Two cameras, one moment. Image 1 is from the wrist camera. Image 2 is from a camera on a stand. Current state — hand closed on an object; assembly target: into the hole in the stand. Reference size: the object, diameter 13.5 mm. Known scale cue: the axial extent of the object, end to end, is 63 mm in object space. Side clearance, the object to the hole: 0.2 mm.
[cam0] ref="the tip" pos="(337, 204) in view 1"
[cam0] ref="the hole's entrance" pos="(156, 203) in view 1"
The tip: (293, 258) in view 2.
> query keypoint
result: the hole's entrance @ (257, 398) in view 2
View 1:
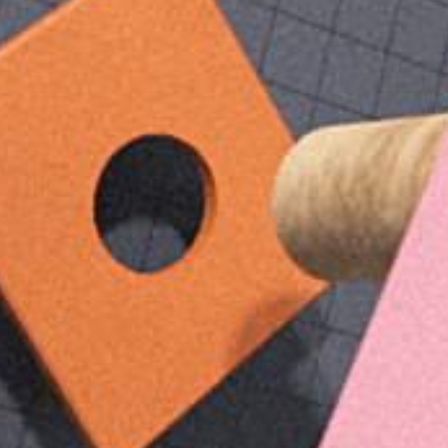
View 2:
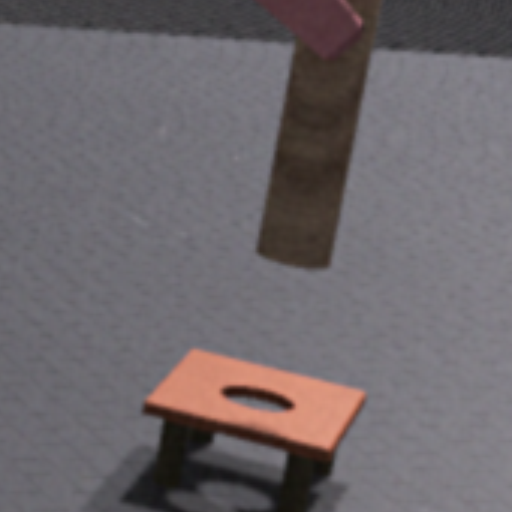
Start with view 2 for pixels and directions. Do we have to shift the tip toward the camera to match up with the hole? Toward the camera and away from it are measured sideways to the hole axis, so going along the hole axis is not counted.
No
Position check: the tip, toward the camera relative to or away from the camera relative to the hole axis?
Toward
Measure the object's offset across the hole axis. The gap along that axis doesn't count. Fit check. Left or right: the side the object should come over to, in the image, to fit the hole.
Left
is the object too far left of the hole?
no
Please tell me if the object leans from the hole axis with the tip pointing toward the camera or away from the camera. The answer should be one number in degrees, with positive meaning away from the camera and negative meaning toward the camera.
-1
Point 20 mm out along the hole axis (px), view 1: (257, 201)
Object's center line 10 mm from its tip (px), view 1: (400, 200)
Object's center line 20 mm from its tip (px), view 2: (312, 155)
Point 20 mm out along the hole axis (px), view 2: (274, 298)
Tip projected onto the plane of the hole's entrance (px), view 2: (267, 404)
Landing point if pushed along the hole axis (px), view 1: (183, 206)
